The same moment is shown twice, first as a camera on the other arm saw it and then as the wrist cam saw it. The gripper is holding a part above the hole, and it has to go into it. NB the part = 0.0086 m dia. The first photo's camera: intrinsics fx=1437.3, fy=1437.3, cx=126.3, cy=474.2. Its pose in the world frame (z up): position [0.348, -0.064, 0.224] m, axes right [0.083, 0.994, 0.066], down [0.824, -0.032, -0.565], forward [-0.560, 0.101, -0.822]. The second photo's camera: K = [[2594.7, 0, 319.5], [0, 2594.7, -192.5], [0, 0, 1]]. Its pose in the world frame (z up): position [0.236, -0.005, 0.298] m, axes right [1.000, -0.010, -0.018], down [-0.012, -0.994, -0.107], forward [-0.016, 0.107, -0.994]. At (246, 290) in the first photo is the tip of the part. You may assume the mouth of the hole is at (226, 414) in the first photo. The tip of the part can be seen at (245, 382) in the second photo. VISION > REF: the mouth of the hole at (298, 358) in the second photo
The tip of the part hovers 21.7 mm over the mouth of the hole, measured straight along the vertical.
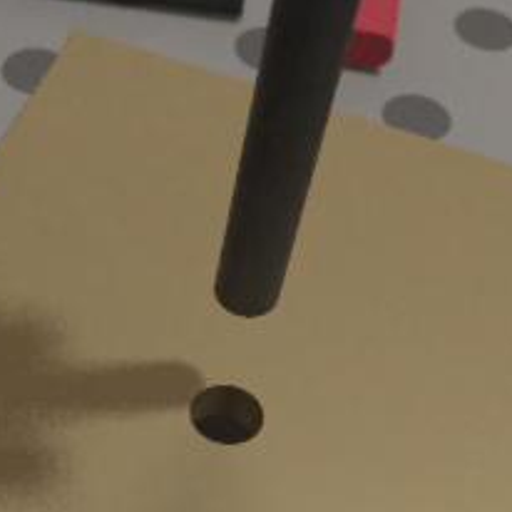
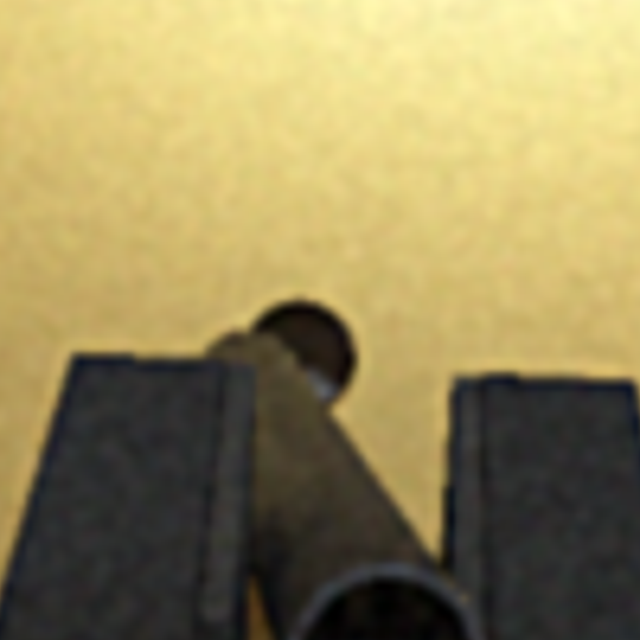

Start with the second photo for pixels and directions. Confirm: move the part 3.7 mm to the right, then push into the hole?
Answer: Not yet. Swing the part's rear end 6 degrees to the left, pivoting on its tip. Then make that move, and guide it straight in.
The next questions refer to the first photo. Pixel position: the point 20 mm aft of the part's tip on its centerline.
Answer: (271, 189)
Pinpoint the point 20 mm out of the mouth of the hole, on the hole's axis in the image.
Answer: (245, 320)
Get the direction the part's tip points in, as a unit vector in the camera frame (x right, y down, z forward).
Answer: [-0.07, 0.48, 0.88]
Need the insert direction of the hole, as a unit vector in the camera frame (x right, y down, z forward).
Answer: [-0.07, 0.57, 0.82]
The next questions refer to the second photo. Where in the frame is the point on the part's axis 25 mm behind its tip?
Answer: (266, 424)
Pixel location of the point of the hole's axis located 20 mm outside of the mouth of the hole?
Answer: (292, 384)
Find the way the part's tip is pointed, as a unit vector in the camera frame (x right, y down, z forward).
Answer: [-0.09, 0.10, 0.99]
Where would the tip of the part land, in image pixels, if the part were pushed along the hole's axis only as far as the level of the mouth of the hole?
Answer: (257, 354)
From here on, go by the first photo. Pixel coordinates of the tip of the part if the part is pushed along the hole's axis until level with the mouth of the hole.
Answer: (226, 393)
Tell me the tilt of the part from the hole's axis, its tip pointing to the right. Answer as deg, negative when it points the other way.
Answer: -1
